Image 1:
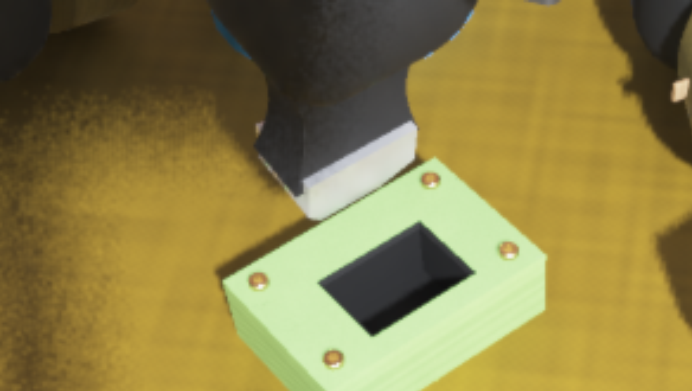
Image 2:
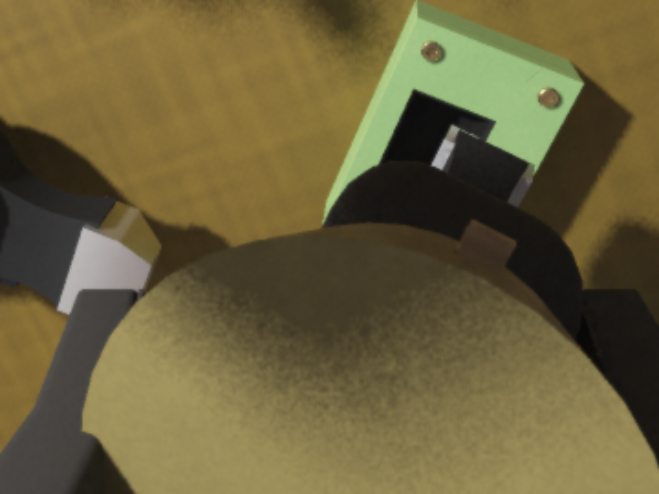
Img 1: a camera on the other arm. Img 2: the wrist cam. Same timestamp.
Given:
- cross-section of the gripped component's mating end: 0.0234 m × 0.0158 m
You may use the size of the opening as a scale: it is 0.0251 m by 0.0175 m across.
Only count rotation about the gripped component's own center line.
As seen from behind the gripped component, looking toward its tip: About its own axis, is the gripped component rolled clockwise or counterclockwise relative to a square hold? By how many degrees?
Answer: clockwise, 21 deg
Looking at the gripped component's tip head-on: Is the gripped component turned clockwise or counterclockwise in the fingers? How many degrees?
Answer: counterclockwise, 21 deg
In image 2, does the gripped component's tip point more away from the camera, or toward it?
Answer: away
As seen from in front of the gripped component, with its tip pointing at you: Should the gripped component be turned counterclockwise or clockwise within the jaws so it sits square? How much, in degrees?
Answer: clockwise, 21 deg
